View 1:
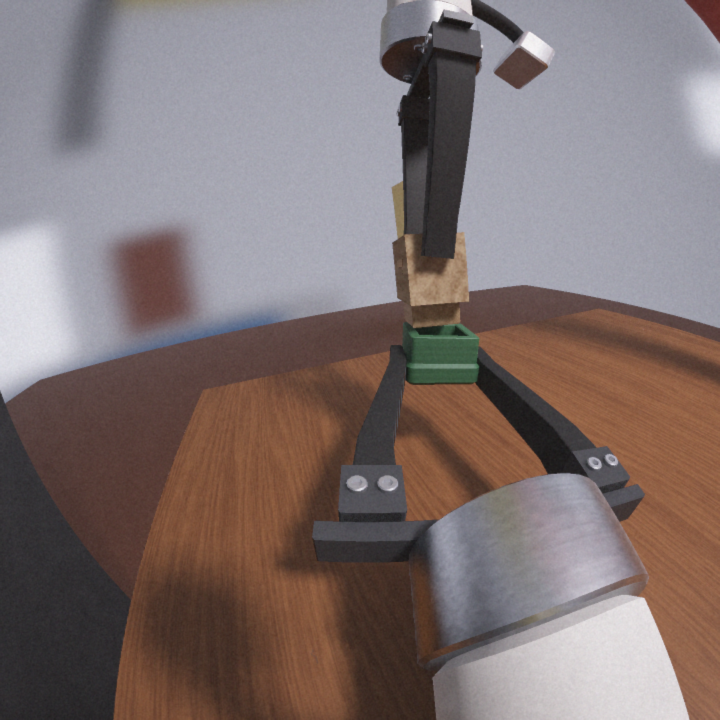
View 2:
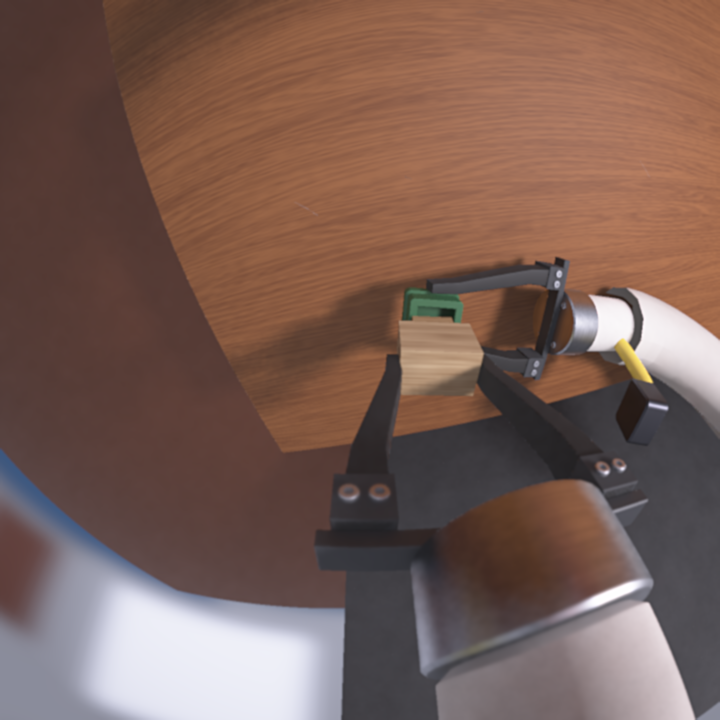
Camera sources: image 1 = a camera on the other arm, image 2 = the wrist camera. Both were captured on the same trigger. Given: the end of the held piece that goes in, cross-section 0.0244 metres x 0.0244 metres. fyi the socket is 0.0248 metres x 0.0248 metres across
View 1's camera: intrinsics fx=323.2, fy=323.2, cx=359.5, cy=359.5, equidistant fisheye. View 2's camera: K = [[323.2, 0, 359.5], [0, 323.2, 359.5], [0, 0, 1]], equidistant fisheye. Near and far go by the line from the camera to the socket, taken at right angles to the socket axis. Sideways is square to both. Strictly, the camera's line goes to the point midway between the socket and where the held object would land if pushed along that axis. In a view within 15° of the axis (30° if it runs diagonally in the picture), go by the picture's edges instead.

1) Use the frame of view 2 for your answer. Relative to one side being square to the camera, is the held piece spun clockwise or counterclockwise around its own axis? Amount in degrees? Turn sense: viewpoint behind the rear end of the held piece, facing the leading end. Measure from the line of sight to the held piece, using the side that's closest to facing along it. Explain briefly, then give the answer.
Across its leading end, its midline runs from [411, 332] to [447, 334]
Square to the camera, that would run from [412, 337] to [447, 329]
So it's rolled about 18° clockwise
So: Clockwise, 18°
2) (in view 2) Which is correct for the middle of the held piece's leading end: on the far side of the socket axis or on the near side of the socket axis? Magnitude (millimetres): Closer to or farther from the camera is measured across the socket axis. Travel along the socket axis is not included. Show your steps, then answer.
View 2: leading end at [429, 333], socket at [434, 326]
View 1: leading end at [431, 322], socket at [439, 329]
Let g be the gap along the axis, d the offset away from view 2's camera, and s the offset to the right in view 2
s ≈ -4.7 mm
In view 2 it looks 2.6 mm out along the axis: 0.42 g + 0.91 d + 0.02 s = 2.6
In view 1 it looks 3.5 mm out along the axis: 0.98 g - 0.16 d - 0.15 s = 3.5
Solving: g = 3.1 mm, d = 1.5 mm
So: Far side, 1.5 mm
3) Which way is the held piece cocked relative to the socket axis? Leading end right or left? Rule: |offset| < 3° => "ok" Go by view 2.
Right
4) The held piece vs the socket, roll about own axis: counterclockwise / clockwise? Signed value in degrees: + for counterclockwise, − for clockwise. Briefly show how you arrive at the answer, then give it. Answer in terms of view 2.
Across its leading end, its midline runs from [411, 332] to [447, 334]
Matched to the socket, that would run from [411, 331] to [447, 334]
So it's rolled about 2° counterclockwise
So: 2
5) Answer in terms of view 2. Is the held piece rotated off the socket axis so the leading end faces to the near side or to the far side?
Near side
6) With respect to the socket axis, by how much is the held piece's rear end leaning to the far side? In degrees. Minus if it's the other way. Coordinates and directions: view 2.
4
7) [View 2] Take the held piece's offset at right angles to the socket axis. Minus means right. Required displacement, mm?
-4.7 mm
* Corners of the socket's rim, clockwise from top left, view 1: [412, 323], [455, 324], [468, 335], [419, 334]
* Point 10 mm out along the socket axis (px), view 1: [440, 310]
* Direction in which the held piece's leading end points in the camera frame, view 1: [0.10, 0.96, 0.27]
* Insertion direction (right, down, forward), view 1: [0.00, 0.95, 0.32]
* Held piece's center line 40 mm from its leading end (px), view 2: [438, 369]
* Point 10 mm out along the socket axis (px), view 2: [437, 332]
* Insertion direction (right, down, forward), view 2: [0.01, -0.46, 0.89]
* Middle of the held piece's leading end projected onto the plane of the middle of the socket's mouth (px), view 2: [429, 331]
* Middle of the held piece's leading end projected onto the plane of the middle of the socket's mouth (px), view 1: [430, 327]
